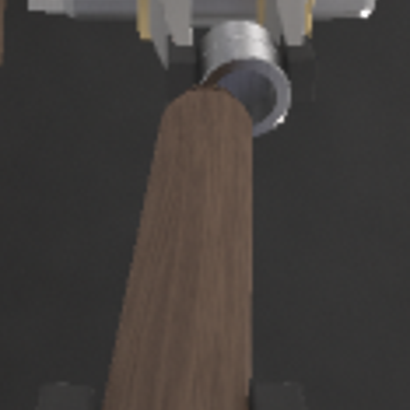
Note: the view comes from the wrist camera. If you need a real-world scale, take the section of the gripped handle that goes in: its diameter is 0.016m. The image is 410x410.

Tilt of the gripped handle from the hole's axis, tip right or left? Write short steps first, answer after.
Tip at [208, 109]
50 mm back along its center line: [196, 231]
If it were straight, that would be at [220, 231]
The difference has a component of 23.8 px left
At about 5.02 px/mm, that's 23.8 / 5.02 = 4.7 mm
Its back end leans asin(4.7 / 50) = 5° that way, so its tip points right
Final answer: Right

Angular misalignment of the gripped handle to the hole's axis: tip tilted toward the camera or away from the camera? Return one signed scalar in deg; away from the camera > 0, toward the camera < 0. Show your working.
Tip at [208, 109]
50 mm back along its center line: [196, 231]
If it were straight, that would be at [220, 231]
The difference has a component of 3.0 px toward the camera
At about 3.89 px/mm, that's 3.0 / 3.89 = 0.8 mm
Its back end leans asin(0.8 / 50) = 1° that way, so its tip points away from the camera
Final answer: 1

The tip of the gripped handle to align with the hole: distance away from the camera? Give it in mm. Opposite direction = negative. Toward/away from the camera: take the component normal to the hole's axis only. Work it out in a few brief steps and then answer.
Tip at [208, 109], hole at [244, 99]
Gap along the axis ≈ 6.2 mm
Pushed straight in, it lands at [207, 98]
Its miss has a component of 6.1 px toward the camera
Scale that way ≈ 3.35 px/mm
Offset = 6.1 / 3.35 = 1.8 mm
Final answer: 1.8

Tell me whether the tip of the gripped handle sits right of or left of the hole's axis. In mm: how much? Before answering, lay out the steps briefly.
Tip at [208, 109], hole at [244, 99]
Gap along the axis ≈ 6.2 mm
Pushed straight in, it lands at [207, 98]
Its miss has a component of 36.3 px left
Scale that way ≈ 3.84 px/mm
Offset = 36.3 / 3.84 = 9.5 mm
Final answer: Left, 9.5 mm
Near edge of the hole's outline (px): [240, 70]
